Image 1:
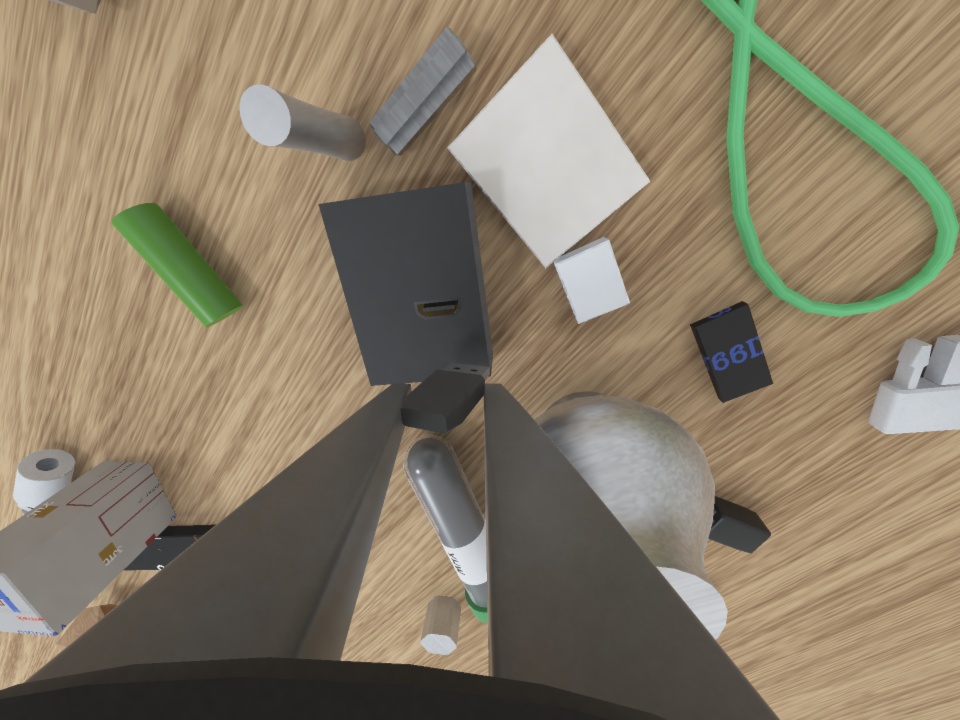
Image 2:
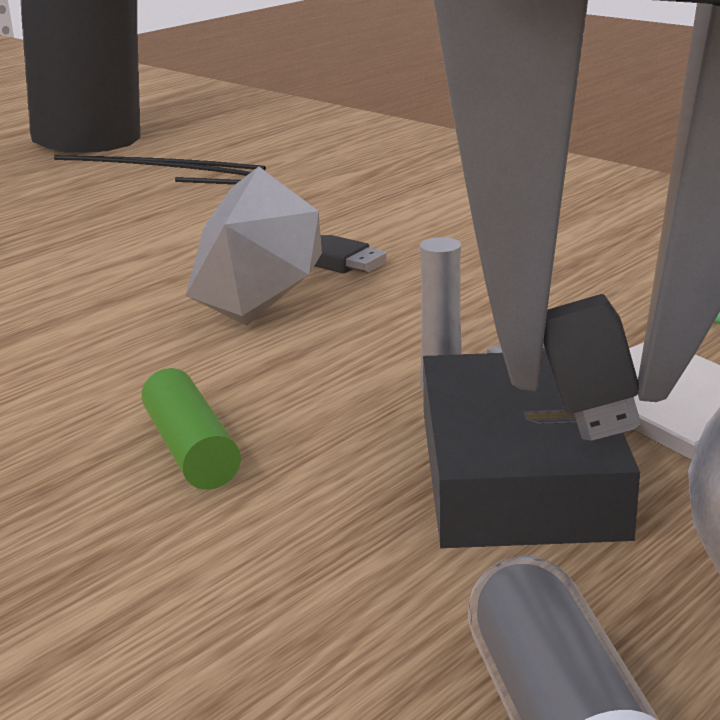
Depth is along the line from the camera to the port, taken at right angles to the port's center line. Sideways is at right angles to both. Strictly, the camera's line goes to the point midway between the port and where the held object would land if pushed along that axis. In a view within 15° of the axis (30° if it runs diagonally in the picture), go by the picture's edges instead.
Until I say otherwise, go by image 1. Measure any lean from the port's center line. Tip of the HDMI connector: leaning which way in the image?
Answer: Right
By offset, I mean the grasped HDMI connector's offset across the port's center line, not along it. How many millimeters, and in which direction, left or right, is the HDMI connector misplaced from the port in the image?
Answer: 17.7 mm, right
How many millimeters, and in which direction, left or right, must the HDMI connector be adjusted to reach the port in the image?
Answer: 17.7 mm, left
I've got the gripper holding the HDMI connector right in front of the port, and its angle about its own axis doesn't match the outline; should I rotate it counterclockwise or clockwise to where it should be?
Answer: Rotate it 4° counterclockwise.
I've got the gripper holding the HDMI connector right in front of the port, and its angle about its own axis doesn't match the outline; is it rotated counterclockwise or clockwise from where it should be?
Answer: It's rotated 4° clockwise from where it should be.
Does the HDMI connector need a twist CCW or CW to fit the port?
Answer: It needs a 4° twist CCW.
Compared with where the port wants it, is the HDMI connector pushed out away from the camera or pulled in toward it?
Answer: Pushed out
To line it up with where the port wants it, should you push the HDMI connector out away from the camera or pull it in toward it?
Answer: Pull in
